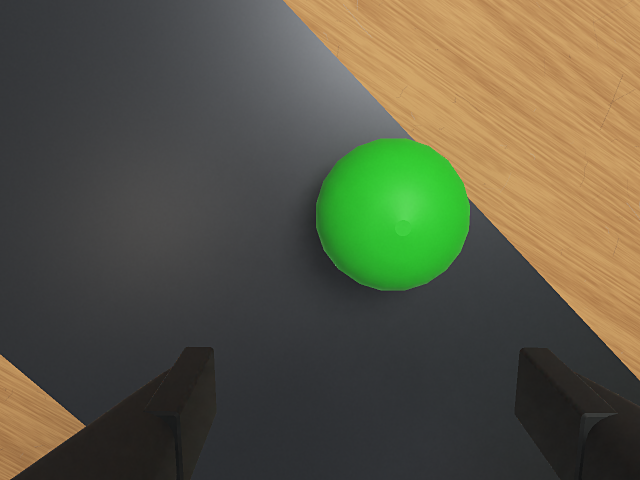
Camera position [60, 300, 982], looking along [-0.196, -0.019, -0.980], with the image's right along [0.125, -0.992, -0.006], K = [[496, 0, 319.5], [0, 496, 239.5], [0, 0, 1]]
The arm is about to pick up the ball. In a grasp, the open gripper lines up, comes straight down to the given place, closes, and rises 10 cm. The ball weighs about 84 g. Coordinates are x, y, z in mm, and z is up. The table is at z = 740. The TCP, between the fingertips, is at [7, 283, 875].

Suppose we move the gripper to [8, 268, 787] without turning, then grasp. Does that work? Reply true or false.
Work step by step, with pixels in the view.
Open fingertips: [298, 280] and [469, 280]
Their height above the table: 47 mm
Way in: clear.
The fingers overlap it by 12 mm from their tips.
They meet a corner or a slope.
That's too steep for friction to hold.
Answer: false
